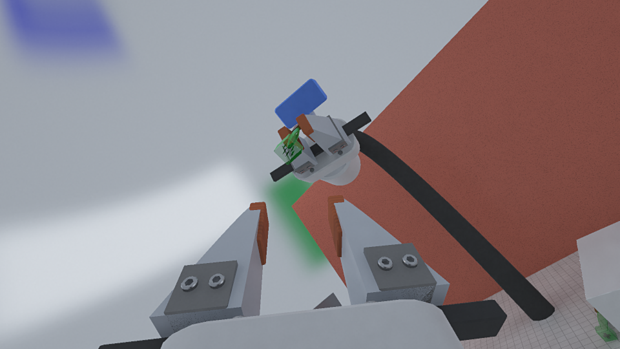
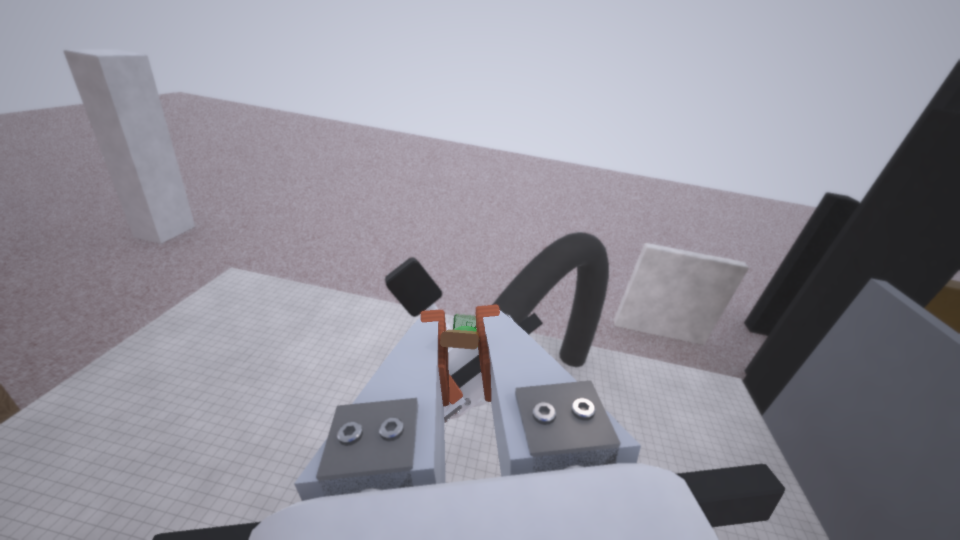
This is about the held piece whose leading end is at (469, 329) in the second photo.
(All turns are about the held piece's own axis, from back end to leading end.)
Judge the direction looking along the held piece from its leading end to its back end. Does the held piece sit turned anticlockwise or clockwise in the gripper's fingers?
anticlockwise
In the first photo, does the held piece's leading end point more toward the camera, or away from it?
toward
